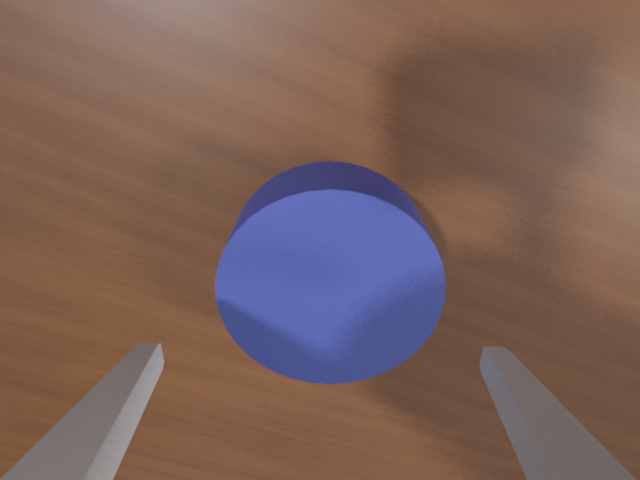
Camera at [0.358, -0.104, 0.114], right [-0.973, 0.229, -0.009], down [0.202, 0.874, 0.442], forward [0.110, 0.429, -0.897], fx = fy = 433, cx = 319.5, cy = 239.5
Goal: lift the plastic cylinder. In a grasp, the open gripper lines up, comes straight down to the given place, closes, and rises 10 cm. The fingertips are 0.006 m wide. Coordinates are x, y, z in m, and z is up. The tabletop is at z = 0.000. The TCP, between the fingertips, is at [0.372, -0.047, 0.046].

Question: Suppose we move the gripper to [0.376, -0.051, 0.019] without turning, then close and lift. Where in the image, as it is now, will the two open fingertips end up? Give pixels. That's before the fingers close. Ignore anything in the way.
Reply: [174, 272] and [426, 275]

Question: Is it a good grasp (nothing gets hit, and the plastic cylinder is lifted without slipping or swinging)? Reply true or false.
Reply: false

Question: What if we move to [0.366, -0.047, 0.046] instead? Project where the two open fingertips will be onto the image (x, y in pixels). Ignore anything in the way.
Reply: [187, 347] and [509, 351]

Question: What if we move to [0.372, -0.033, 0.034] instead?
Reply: [202, 363] and [469, 366]

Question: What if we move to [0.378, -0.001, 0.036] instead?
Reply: [219, 460] and [458, 463]

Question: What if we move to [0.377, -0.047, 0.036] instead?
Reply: [156, 325] and [443, 328]

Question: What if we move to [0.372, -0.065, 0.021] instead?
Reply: [168, 221] and [441, 224]

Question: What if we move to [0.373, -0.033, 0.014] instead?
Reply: [216, 315] and [444, 317]
